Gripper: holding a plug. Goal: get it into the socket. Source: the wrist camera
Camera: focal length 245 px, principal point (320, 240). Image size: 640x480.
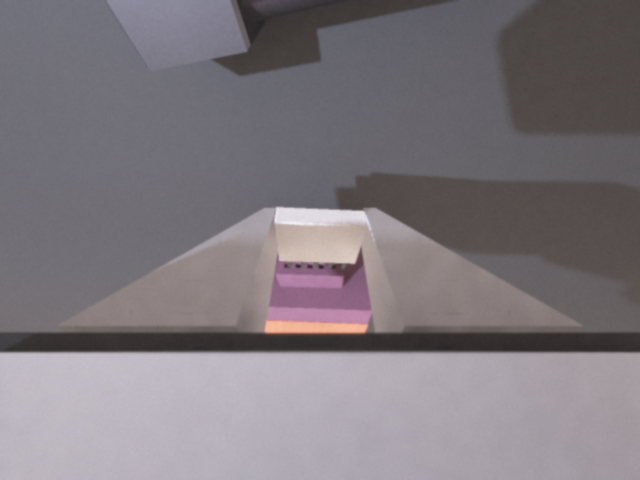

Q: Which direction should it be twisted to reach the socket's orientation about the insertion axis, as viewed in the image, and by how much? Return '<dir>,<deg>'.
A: clockwise,3
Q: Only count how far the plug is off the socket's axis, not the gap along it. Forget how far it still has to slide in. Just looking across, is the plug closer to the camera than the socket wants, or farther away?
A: closer
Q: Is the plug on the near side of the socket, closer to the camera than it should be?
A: Yes
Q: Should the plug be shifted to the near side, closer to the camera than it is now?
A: No
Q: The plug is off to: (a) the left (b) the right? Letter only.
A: b
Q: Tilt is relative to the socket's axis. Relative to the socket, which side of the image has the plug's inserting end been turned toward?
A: Left
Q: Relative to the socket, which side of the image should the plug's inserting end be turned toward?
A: Right
